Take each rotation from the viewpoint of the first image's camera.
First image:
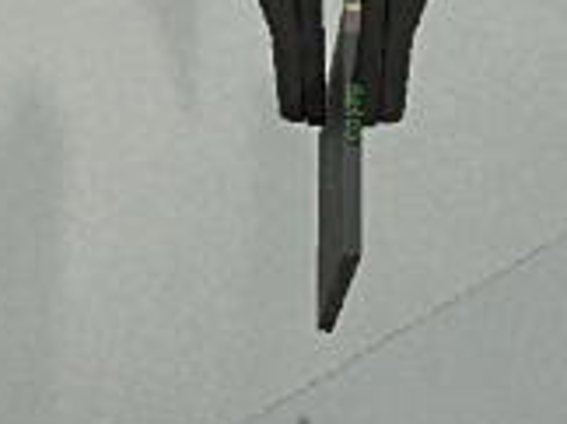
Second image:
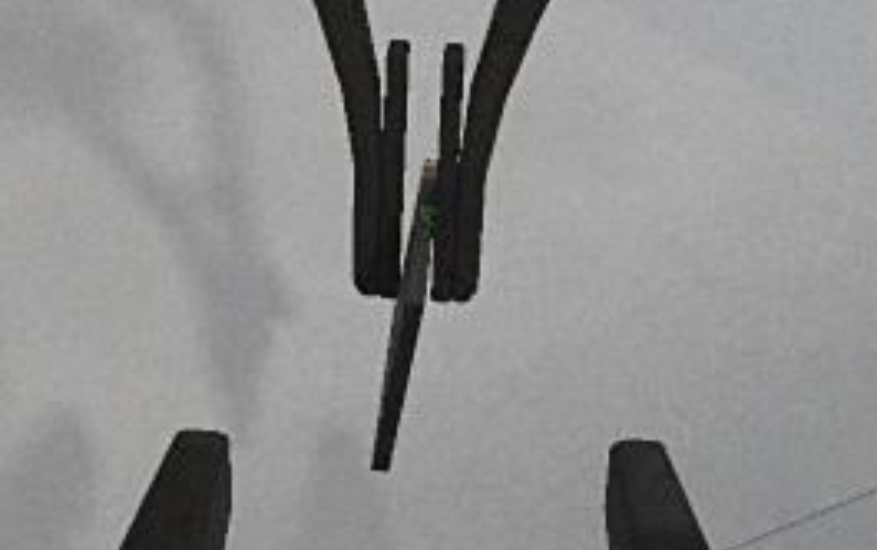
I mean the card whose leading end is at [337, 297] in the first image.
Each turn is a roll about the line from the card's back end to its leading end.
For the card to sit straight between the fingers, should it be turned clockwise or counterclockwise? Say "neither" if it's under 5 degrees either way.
Counterclockwise
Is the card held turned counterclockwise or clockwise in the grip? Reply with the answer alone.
Clockwise
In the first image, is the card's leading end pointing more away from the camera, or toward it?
Toward
